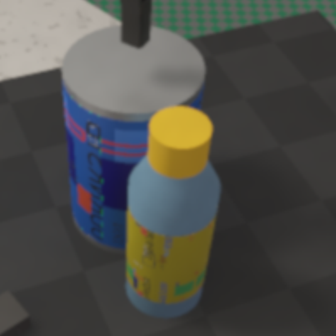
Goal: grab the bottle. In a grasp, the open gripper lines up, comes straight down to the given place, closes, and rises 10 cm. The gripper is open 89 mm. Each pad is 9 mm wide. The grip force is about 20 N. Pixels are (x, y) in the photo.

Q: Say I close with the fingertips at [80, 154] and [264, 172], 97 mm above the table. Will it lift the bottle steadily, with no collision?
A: Yes.
